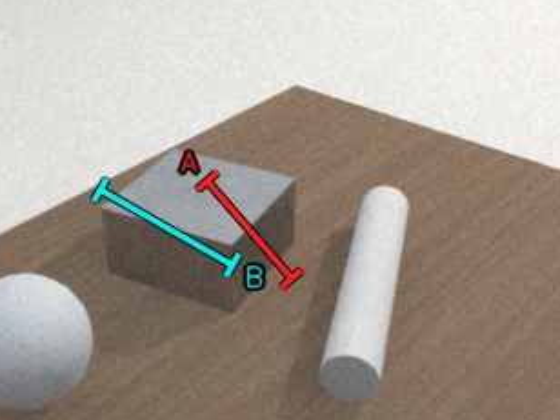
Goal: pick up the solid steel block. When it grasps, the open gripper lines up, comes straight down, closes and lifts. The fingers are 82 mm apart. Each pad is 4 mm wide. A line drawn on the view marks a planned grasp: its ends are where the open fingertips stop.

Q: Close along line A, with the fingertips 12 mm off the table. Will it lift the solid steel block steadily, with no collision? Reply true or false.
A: false
